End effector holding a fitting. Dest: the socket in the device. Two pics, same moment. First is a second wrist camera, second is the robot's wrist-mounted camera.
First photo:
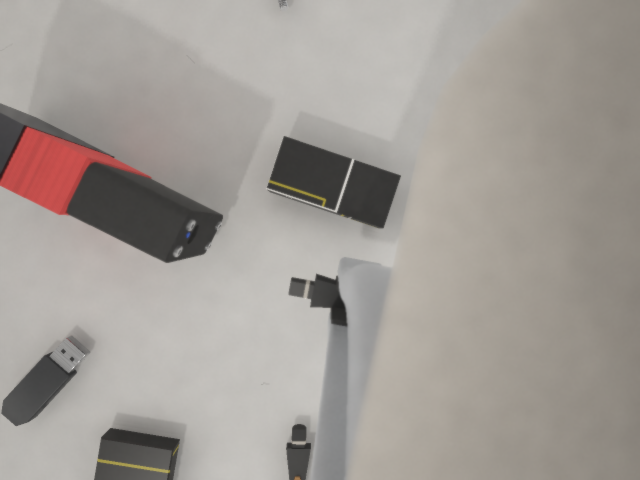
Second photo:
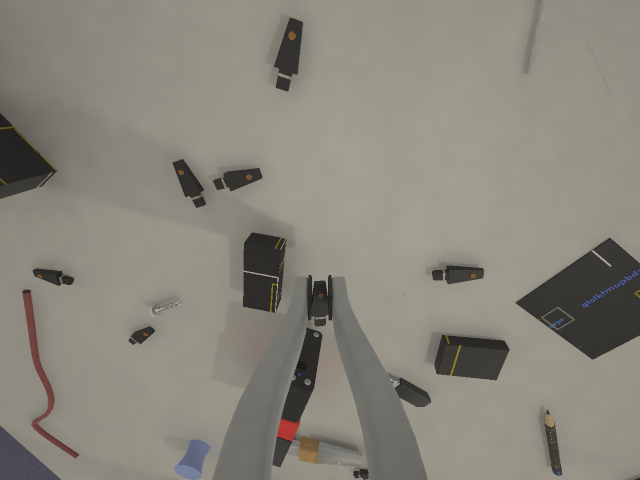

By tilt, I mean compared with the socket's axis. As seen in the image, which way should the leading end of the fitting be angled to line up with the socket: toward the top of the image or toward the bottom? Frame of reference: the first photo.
top

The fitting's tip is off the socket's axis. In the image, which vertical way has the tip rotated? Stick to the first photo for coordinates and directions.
Down

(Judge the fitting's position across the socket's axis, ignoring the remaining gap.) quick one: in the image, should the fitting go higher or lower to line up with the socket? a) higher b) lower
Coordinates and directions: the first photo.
a

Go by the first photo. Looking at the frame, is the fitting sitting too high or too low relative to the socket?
Too low
